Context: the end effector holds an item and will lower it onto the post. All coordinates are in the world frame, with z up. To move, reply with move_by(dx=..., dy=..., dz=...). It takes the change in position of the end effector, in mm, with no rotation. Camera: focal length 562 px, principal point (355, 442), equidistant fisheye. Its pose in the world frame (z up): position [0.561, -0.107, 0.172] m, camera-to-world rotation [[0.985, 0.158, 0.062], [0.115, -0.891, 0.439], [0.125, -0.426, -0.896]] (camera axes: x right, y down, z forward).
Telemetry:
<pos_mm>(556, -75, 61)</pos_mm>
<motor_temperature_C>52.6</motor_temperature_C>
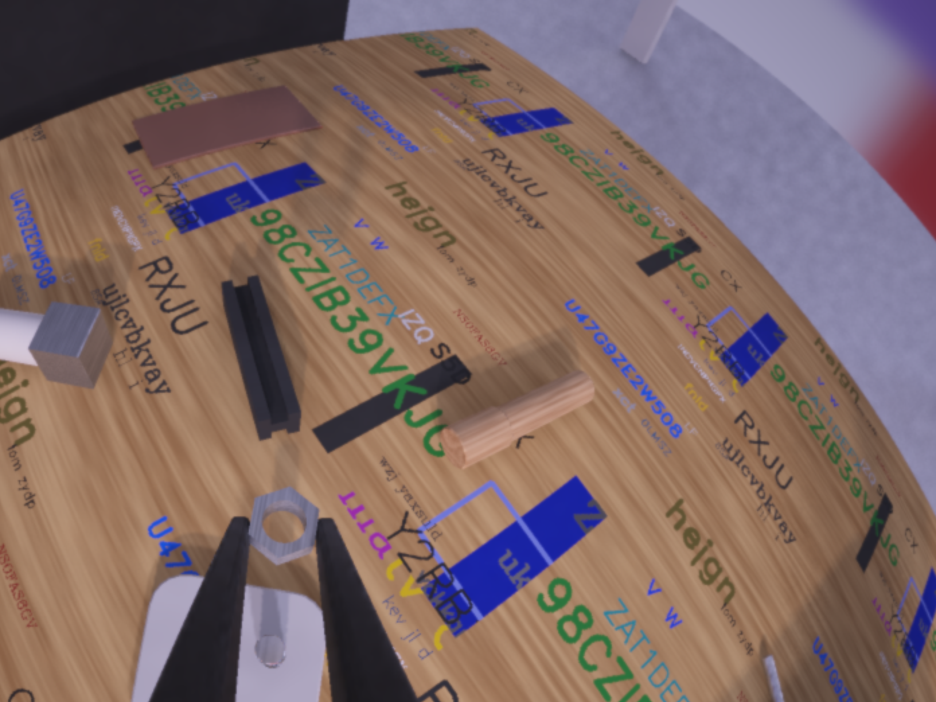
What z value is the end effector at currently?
61
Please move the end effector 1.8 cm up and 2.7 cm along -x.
move_by(dx=-27, dy=0, dz=18)
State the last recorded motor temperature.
52.6 C
